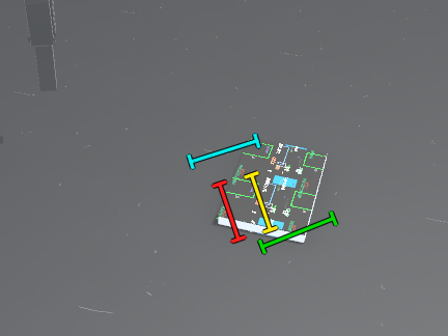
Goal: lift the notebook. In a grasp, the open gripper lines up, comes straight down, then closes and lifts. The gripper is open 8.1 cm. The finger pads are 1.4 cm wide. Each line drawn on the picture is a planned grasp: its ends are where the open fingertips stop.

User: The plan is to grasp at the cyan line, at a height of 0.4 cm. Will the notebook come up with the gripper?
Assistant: No.
